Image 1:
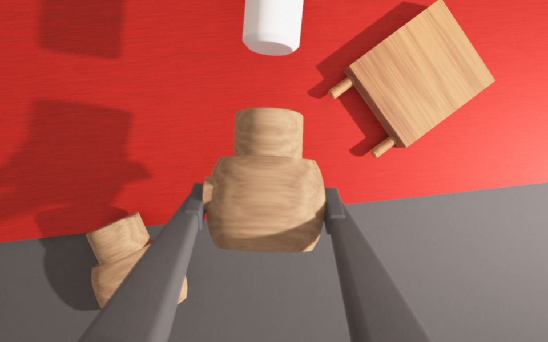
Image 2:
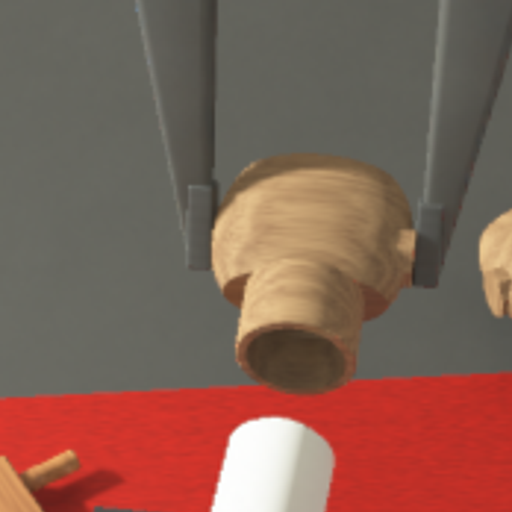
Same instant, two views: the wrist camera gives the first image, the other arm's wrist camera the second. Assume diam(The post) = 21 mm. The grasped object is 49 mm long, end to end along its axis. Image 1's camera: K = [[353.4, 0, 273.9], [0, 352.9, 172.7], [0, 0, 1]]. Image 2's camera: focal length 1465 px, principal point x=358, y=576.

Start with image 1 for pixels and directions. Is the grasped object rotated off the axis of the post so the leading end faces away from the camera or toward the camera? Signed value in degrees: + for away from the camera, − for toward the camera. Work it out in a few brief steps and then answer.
If it were straight, the grasped object would be seen about 83° from end-on
It's seen about 77° from end-on
Its back end leans 83 - 77 = 6° toward the camera, so its leading end points away from the camera
Answer: 6
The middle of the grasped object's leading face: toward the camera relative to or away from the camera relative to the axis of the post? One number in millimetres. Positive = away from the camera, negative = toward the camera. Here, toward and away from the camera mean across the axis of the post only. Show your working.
Image 1: leading end at x=269, y=115, post at x=270, y=48
Image 2: leading end at x=295, y=360, post at x=283, y=446
Let g be the gap along the axis, d the offset away from image 1's camera, and s the offset to the right in image 1
s ≈ 1.8 mm
In image 1 it looks 23.8 mm out along the axis: 0.96 g + 0.29 d = 23.8
In image 2 it looks 18.1 mm out along the axis: 0.78 g - 0.61 d - 0.11 s = 18.1
Solving: g = 24.4 mm, d = 1.2 mm
Answer: 1.2
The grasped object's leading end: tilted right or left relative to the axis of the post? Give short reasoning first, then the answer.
Leading end at x=269, y=115
30 mm back along its center line: x=266, y=195
If it were straight, that would be at x=262, y=194
The difference has a component of 3.9 px right
At about 2.66 px/mm, that's 3.9 / 2.66 = 1.5 mm
Its back end leans asin(1.5 / 30) = 3° that way, so its leading end points left
Answer: left
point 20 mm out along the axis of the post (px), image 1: x=265, y=102
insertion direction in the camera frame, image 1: [0.09, -1.00, -0.04]
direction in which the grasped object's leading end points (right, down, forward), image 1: [0.04, -1.00, 0.06]
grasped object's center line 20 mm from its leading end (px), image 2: x=306, y=285
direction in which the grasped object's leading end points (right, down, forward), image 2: [-0.10, 0.88, -0.47]
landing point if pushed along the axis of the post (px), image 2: x=275, y=450
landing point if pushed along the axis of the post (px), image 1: x=274, y=50
